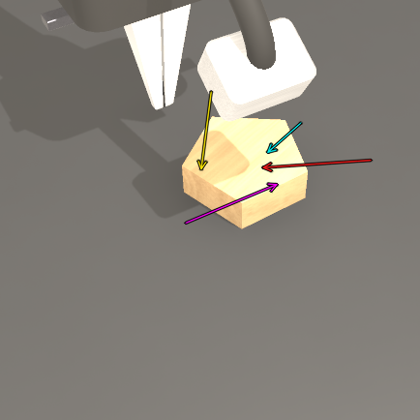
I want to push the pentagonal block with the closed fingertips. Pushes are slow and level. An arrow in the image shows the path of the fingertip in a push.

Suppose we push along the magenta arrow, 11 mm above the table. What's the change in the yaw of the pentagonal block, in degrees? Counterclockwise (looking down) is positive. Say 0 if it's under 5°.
44
